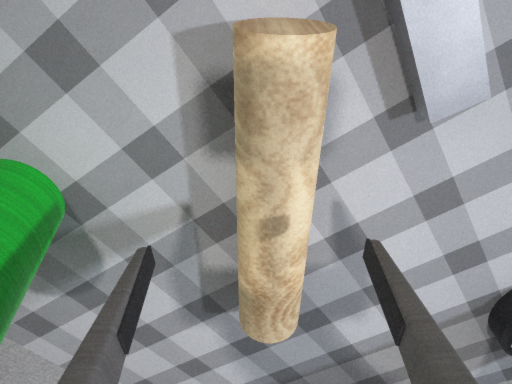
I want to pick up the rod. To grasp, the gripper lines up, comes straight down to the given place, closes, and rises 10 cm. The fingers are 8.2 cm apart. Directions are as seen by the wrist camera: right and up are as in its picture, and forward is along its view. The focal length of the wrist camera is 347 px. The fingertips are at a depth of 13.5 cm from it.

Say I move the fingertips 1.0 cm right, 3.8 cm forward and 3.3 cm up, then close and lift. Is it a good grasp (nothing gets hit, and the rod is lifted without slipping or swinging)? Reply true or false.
true
